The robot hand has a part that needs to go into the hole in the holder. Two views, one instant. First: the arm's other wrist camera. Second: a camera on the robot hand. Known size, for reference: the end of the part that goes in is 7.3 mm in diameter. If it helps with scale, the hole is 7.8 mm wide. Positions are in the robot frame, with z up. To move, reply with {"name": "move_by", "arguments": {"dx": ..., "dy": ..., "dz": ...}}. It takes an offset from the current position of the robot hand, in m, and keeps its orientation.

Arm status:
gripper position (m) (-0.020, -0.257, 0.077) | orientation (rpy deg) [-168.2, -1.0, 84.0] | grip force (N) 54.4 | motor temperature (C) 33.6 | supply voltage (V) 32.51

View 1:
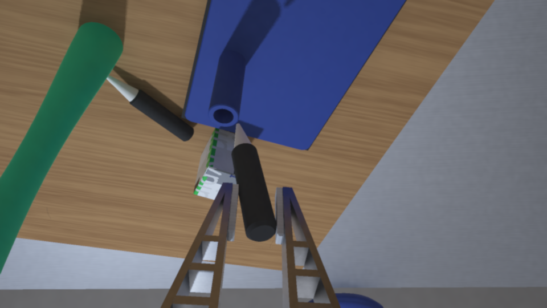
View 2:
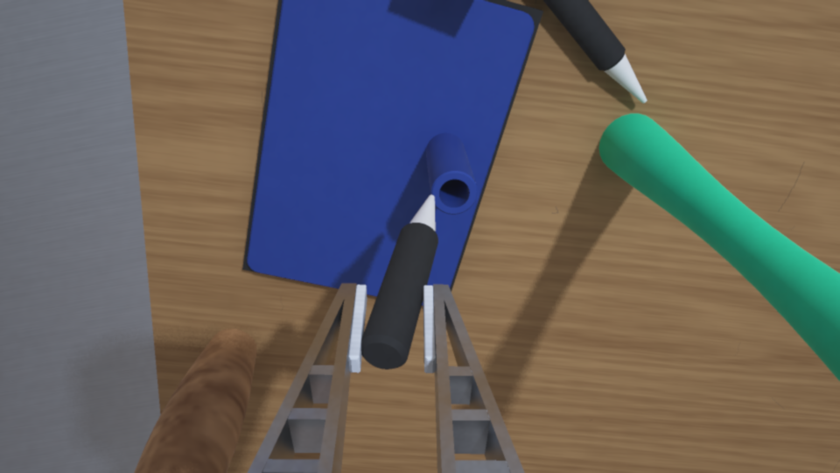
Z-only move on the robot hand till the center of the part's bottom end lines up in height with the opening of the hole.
{"name": "move_by", "arguments": {"dx": 0.000, "dy": 0.000, "dz": -0.004}}
